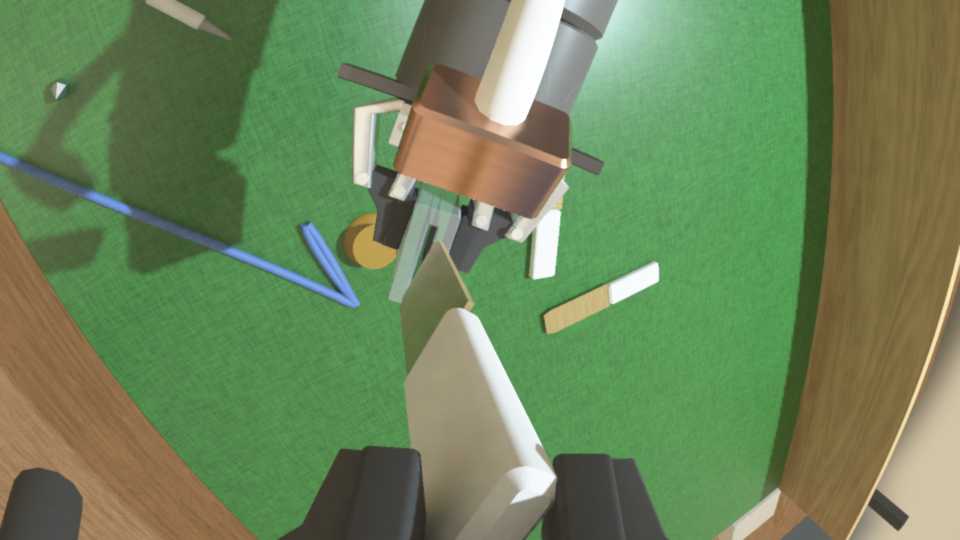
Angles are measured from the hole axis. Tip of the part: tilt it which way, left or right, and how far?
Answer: 6° to the right
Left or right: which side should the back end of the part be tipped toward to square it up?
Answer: Left
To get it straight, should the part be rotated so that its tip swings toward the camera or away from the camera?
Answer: Toward the camera
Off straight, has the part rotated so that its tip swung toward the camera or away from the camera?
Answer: Away from the camera
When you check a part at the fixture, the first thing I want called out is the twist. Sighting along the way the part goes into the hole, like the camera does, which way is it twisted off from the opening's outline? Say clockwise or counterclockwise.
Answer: clockwise
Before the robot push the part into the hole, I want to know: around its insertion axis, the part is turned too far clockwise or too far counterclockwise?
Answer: Too far clockwise
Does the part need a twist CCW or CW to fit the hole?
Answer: It needs a 14° twist CCW.
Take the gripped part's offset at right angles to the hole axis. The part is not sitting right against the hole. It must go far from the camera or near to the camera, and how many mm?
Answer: Far from the camera, by 6 mm.
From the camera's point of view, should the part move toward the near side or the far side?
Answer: Toward the far side.
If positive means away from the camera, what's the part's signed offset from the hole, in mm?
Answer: -6 mm
